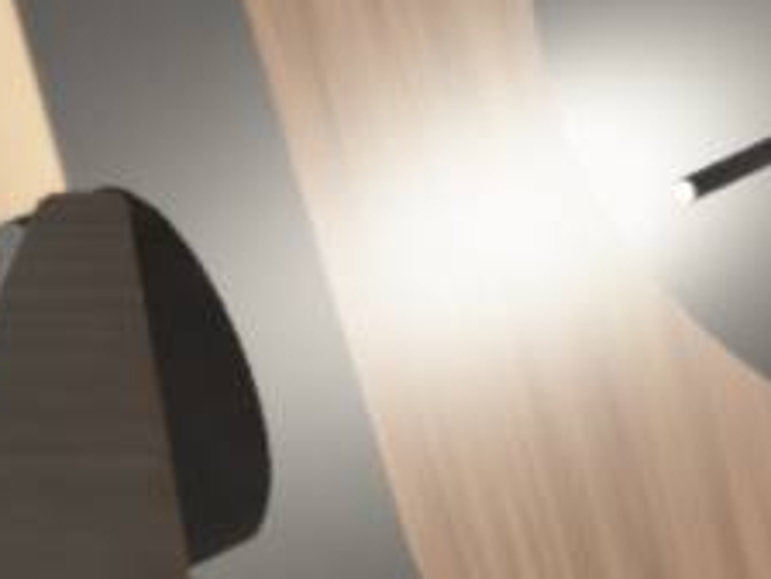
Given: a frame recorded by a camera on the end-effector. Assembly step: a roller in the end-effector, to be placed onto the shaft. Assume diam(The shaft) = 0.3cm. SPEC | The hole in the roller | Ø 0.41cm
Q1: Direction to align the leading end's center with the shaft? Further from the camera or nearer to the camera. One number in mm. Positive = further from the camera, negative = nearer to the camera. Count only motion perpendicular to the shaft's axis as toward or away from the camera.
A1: 5.8

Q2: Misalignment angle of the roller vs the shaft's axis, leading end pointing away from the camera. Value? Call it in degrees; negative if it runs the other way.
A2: 2

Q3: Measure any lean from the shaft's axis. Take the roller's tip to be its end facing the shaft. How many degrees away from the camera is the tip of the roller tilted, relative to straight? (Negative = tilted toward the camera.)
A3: 2°

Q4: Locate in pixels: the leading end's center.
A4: (173, 363)

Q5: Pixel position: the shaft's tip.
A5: (683, 191)

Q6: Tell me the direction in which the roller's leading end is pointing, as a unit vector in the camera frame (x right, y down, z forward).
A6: [0.87, -0.34, 0.36]

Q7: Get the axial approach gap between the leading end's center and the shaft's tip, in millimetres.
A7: 63.7

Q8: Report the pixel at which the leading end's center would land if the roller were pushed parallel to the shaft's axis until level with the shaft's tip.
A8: (696, 129)
